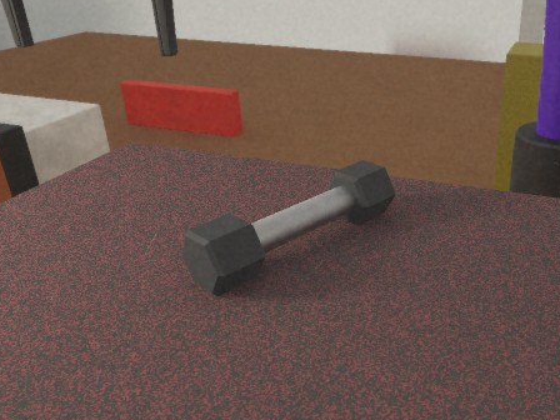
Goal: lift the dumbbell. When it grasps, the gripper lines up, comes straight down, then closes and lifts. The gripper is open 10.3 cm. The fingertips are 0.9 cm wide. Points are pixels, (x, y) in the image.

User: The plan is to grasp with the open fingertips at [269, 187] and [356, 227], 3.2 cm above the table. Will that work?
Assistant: No
